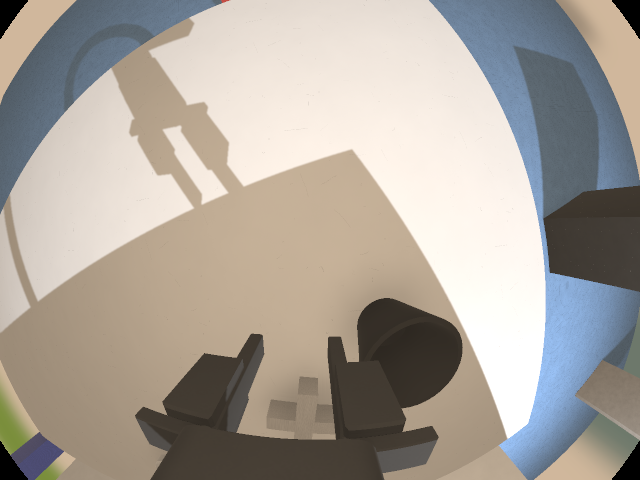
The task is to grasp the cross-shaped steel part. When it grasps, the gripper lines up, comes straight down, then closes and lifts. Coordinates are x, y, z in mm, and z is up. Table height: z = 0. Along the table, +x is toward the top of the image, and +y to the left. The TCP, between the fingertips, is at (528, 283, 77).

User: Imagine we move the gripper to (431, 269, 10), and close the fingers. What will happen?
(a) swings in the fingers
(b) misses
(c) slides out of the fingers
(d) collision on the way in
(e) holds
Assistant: d

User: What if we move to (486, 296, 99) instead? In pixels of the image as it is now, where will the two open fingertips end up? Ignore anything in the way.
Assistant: (240, 424) and (302, 430)

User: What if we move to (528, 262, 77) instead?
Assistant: (303, 345) and (367, 344)

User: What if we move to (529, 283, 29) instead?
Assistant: (277, 312) and (324, 313)

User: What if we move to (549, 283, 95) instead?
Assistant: (252, 321) and (330, 323)
